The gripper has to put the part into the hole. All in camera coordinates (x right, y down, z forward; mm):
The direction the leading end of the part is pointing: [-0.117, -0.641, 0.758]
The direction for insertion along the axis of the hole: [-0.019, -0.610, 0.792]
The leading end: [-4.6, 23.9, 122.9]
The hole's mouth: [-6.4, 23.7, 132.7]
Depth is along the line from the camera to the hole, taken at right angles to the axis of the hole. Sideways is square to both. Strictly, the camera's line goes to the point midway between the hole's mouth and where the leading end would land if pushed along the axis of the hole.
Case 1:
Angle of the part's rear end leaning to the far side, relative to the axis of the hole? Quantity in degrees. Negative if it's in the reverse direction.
2

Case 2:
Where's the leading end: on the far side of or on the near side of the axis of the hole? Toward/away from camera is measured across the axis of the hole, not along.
Near side

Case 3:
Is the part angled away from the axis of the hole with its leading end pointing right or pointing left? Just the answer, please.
Left

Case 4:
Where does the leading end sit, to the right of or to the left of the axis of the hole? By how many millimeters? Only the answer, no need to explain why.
Right, 1.4 mm
